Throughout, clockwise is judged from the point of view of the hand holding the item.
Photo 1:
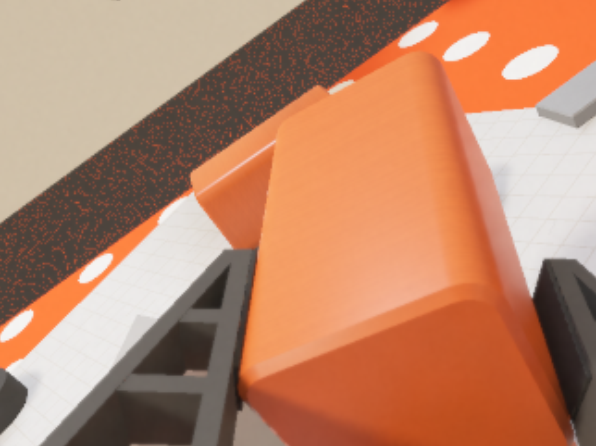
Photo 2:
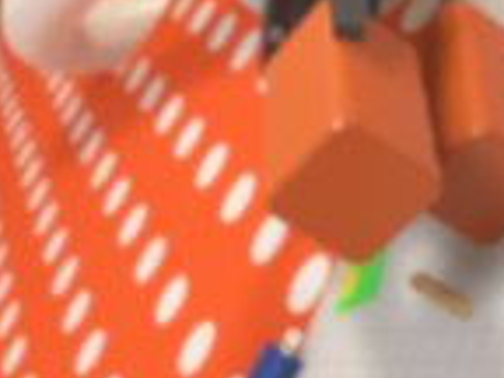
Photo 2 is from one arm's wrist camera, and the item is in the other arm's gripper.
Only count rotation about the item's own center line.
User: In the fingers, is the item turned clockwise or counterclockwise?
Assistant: counterclockwise
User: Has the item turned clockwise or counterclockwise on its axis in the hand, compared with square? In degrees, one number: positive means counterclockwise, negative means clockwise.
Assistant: 31
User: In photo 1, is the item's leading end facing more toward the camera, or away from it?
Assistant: away
